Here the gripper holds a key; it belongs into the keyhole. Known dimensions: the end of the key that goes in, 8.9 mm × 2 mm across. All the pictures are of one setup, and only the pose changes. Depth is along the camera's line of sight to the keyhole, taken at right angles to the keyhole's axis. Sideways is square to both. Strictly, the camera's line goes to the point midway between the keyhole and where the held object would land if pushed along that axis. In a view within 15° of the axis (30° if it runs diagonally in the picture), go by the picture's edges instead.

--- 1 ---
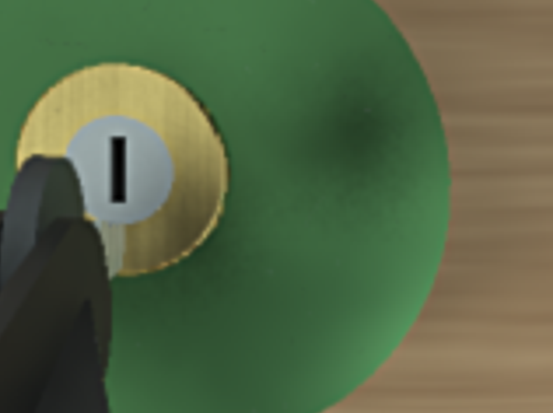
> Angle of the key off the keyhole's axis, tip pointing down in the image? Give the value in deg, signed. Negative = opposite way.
-1
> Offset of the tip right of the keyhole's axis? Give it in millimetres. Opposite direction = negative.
0.5
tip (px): (117, 231)

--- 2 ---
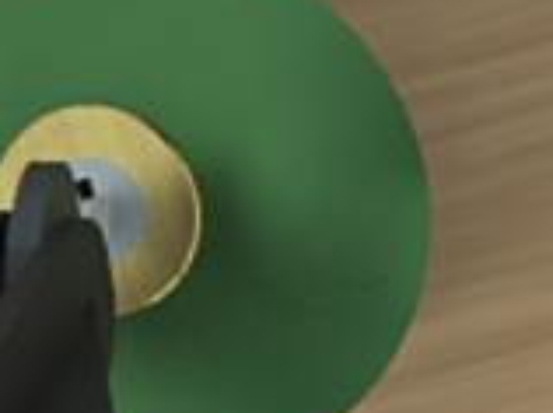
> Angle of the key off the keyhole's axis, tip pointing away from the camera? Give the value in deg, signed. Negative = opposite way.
6
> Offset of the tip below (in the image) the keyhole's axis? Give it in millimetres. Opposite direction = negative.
-0.7
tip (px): (102, 204)

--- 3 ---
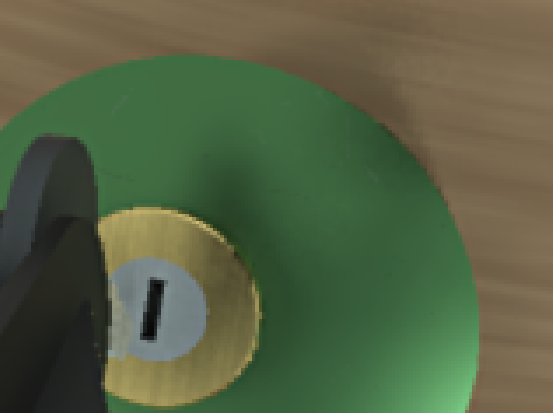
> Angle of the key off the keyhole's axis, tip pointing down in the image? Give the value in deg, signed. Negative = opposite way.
20
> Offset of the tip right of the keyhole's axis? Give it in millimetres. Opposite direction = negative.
-1.7
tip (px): (125, 328)

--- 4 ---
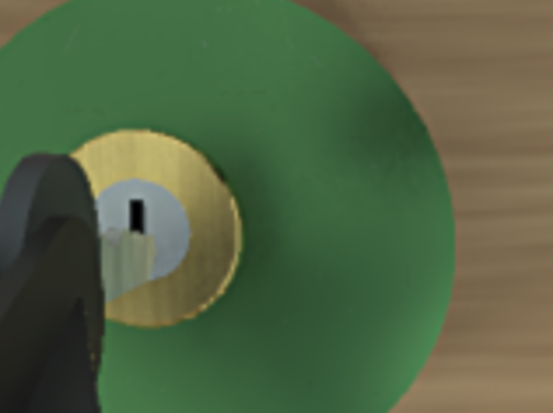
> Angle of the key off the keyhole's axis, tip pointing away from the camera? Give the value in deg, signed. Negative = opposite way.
1
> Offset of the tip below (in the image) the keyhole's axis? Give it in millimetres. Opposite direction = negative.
2.3
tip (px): (147, 244)

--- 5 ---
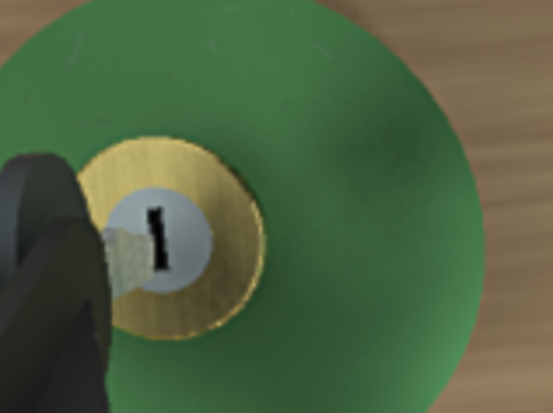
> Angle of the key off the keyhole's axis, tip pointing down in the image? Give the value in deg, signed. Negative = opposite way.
0
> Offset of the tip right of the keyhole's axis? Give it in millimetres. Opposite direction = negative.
0.0
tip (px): (146, 244)

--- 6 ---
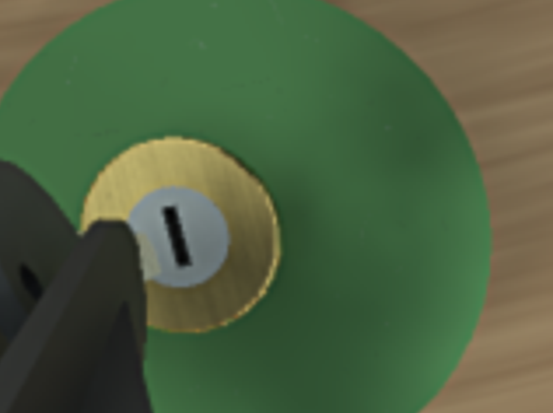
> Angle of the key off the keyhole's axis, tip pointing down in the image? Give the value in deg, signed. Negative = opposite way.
0
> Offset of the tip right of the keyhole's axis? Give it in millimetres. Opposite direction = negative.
-1.6
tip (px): (143, 244)
